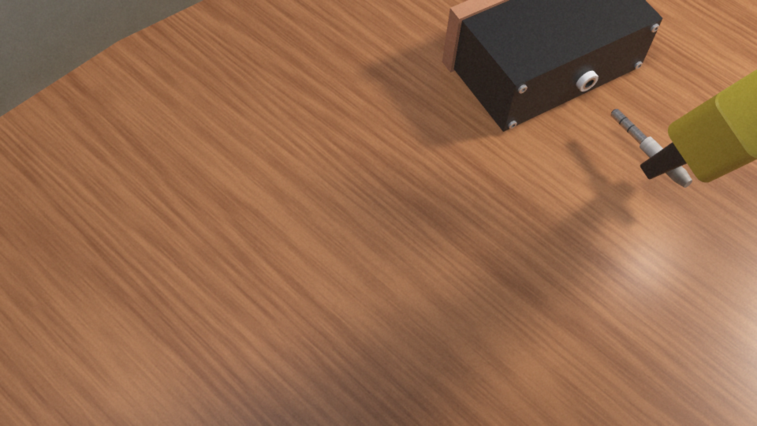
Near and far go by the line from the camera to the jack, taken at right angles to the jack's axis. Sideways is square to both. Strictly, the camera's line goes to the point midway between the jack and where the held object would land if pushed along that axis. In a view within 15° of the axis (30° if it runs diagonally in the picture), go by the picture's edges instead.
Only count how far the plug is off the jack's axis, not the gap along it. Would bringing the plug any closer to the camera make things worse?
Yes

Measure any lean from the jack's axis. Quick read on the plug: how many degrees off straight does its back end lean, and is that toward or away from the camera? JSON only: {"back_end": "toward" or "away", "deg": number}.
{"back_end": "toward", "deg": 3}

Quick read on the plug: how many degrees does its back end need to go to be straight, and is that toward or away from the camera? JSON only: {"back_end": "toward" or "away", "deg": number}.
{"back_end": "away", "deg": 3}

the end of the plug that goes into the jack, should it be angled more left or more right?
right
